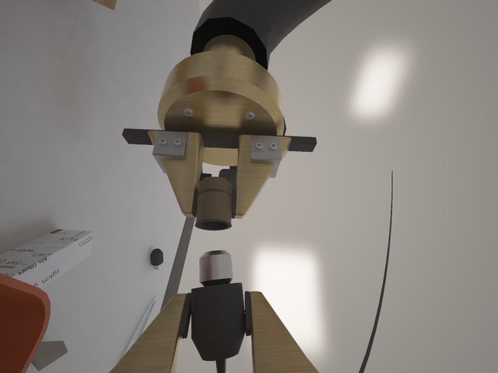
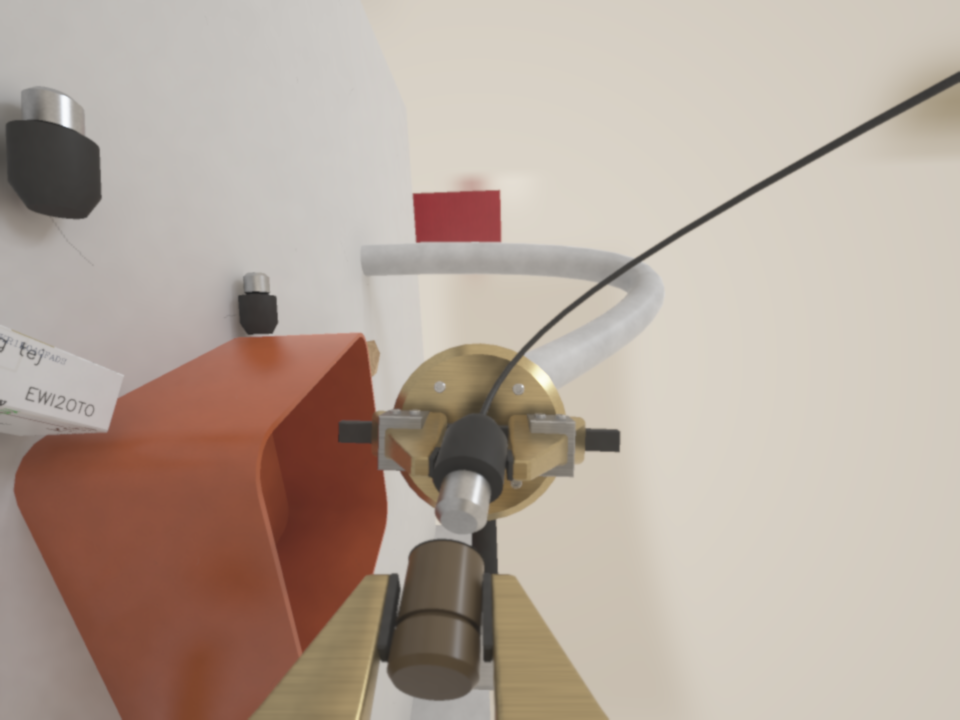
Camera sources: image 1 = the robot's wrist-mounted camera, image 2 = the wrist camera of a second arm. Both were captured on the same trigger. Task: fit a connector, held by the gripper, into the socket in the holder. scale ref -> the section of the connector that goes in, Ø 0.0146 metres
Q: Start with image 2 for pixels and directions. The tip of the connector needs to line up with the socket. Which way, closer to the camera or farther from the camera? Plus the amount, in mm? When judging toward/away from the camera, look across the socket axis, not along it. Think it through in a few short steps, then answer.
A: Image 2: tip at (459, 522), socket at (446, 562)
Image 1: tip at (215, 252), socket at (213, 225)
Let g be the gap along the axis, d the offset away from image 2's camera, and s the offset to the right in image 2
s ≈ 2.1 mm
In image 2 it looks 10.0 mm out along the axis: 0.85 g - 0.53 d + 0.01 s = 10.0
In image 1 it looks 12.1 mm out along the axis: 0.96 g - 0.27 d - 0.06 s = 12.1
Solving: g = 13.6 mm, d = 2.9 mm
Answer: 2.9 mm closer
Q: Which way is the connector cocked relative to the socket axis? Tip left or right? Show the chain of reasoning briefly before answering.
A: Tip at (459, 522)
30 mm back along its center line: (475, 445)
If it were straight, that would be at (466, 444)
The difference has a component of 8.3 px right
At about 3.01 px/mm, that's 8.3 / 3.01 = 2.8 mm
Its rear end leans asin(2.8 / 30) = 5° that way, so its tip points left
Answer: Left
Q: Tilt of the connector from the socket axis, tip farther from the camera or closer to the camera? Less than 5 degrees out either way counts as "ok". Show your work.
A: Tip at (459, 522)
30 mm back along its center line: (475, 445)
If it were straight, that would be at (466, 444)
The difference has a component of 0.9 px closer to the camera
At about 2.24 px/mm, that's 0.9 / 2.24 = 0.4 mm
Its rear end leans asin(0.4 / 30) = 1° that way, so its tip points farther from the camera
Answer: ok
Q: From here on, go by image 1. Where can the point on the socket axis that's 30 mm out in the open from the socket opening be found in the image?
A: (210, 292)
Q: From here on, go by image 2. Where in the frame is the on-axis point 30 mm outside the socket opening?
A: (457, 468)
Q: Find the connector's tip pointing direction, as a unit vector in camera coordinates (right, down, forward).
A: [-0.14, 0.52, -0.84]
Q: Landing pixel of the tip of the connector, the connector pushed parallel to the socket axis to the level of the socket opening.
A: (454, 571)
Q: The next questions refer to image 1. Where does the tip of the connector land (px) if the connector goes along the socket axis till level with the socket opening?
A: (216, 223)
